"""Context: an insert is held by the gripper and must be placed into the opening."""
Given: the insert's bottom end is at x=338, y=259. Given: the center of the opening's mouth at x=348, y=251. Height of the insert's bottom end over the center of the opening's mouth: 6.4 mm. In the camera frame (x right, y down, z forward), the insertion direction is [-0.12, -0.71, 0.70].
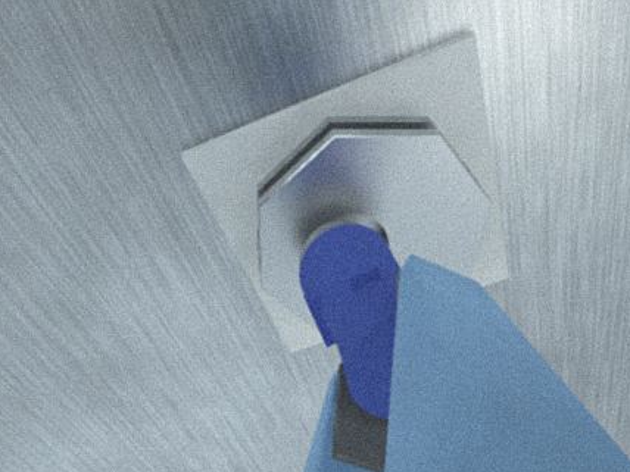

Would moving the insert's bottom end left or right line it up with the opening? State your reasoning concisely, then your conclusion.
Tip at x=338, y=259, opening at x=348, y=251
Gap along the axis ≈ 6.4 mm
Pushed straight in, it lands at x=335, y=247
Its miss has a component of 11.1 px left
Scale that way ≈ 3.15 px/mm
Offset = 11.1 / 3.15 = 3.5 mm
Answer: Right
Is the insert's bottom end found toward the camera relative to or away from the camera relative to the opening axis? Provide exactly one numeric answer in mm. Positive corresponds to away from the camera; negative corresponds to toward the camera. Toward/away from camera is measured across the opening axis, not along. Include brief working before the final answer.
Tip at x=338, y=259, opening at x=348, y=251
Gap along the axis ≈ 6.4 mm
Pushed straight in, it lands at x=335, y=247
Its miss has a component of 6.4 px toward the camera
Scale that way ≈ 2.61 px/mm
Offset = 6.4 / 2.61 = 2.5 mm
Answer: -2.5
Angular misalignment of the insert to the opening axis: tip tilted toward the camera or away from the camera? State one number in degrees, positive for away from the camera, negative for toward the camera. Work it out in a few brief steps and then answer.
Tip at x=338, y=259
30 mm back along its center line: x=366, y=301
If it were straight, that would be at x=354, y=322
The difference has a component of 15.1 px toward the camera
At about 2.78 px/mm, that's 15.1 / 2.78 = 5.4 mm
Its tail end leans asin(5.4 / 30) = 10° that way, so its tip points away from the camera
Answer: 10
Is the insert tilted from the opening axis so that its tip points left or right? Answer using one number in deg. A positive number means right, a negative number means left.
-9
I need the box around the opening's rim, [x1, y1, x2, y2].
[306, 213, 388, 284]
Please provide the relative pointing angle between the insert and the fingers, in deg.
20 degrees
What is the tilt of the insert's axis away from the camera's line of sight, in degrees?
26 degrees
